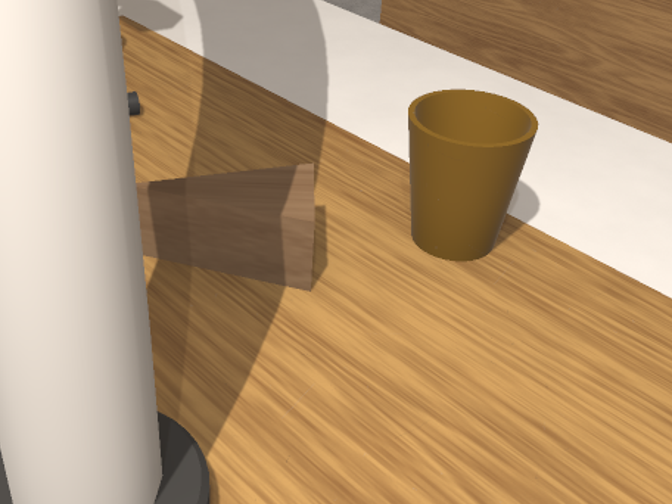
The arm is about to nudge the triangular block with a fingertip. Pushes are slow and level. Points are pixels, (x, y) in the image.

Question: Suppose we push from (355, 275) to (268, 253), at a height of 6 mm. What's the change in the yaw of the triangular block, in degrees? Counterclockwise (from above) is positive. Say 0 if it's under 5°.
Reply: 0
